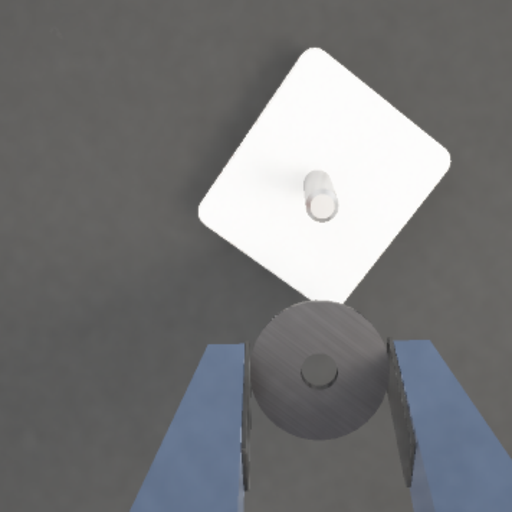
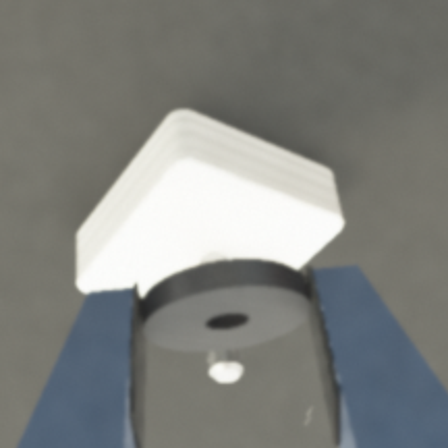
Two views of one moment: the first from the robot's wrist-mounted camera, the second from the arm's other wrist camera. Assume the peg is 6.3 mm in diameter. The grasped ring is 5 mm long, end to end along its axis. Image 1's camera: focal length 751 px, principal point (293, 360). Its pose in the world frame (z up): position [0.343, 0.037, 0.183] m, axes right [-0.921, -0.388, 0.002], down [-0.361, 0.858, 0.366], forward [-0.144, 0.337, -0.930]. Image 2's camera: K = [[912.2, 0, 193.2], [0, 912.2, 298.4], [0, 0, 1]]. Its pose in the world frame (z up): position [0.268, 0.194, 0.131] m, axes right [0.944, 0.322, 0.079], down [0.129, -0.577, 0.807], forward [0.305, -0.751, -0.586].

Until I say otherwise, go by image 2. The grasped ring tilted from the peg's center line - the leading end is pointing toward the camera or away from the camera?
Toward

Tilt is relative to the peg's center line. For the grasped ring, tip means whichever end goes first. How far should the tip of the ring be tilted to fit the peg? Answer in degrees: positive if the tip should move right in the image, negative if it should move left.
+2°

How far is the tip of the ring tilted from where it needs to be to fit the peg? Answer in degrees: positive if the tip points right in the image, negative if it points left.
-2°

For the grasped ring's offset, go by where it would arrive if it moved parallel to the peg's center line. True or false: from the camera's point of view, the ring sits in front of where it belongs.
True

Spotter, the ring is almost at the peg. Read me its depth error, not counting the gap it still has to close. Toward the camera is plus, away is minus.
+31 mm
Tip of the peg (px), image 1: (322, 206)
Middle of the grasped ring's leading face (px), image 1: (319, 367)
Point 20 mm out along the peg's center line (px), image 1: (327, 228)
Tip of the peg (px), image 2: (227, 375)
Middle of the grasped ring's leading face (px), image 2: (223, 293)
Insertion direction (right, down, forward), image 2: [-0.08, -0.81, 0.59]
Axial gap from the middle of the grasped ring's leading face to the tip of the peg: 3 mm
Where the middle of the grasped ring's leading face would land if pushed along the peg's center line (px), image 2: (221, 277)
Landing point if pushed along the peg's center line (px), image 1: (318, 361)
